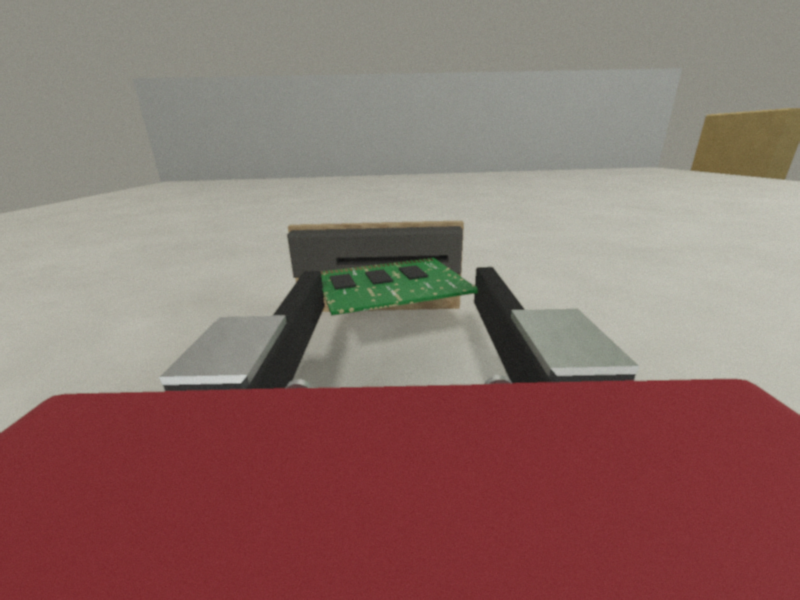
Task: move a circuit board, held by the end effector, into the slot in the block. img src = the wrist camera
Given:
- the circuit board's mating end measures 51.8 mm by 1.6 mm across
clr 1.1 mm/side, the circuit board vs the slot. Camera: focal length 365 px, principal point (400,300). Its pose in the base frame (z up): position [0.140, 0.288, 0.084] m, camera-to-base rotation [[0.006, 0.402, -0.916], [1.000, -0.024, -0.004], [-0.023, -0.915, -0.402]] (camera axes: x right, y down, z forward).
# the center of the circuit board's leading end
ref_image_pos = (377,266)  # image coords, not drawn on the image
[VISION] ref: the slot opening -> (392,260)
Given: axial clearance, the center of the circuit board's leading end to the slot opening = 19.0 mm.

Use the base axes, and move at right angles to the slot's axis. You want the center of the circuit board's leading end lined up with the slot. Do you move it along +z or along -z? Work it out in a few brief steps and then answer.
Move right ≈ 6.4 mm, along [0.00, 0.99, -0.13]
Move to the far side ≈ 2.5 mm, along [0.00, -0.13, -0.99]
z: 6.4 × -0.13 + 2.5 × -0.99 = -3.3 mm
So: -z
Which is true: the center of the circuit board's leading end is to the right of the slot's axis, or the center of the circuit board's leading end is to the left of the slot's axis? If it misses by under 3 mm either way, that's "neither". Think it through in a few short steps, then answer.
Leading end at (377,266), slot at (392,260)
Gap along the axis ≈ 19.0 mm
Pushed straight in, it lands at (379,253)
Its miss has a component of 13.3 px left
Scale that way ≈ 2.09 px/mm
Offset = 13.3 / 2.09 = 6.4 mm
So: left
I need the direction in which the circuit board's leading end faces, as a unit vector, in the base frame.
[-0.95, -0.30, -0.01]
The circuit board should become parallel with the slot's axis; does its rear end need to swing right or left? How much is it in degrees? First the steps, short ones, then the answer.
Leading end at (377,266)
30 mm back along its center line: (399,290)
If it were straight, that would be at (373,293)
The difference has a component of 25.3 px right
At about 2.81 px/mm, that's 25.3 / 2.81 = 9.0 mm
Its rear end leans asin(9.0 / 30) = 17° that way, so its leading end points left
So: 17° left
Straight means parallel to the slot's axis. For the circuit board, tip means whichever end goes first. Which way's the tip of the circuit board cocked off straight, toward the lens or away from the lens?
Away
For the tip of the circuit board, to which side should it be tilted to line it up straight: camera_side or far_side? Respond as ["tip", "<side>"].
["tip", "camera_side"]
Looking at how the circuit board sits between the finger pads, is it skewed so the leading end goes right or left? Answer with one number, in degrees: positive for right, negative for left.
-18
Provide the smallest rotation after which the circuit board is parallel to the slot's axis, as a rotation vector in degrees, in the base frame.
[0, 1, -18]
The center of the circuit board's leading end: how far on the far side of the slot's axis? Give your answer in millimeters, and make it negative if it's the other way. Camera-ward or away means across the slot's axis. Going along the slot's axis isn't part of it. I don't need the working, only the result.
-2.5
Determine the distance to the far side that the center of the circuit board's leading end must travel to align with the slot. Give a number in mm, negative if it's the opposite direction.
+2.5
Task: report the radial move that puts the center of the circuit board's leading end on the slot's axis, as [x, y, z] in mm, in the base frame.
[0.0, 6.0, -3.3]
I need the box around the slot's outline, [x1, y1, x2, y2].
[335, 255, 448, 265]
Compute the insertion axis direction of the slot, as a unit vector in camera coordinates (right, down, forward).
[-0.01, -0.40, 0.92]
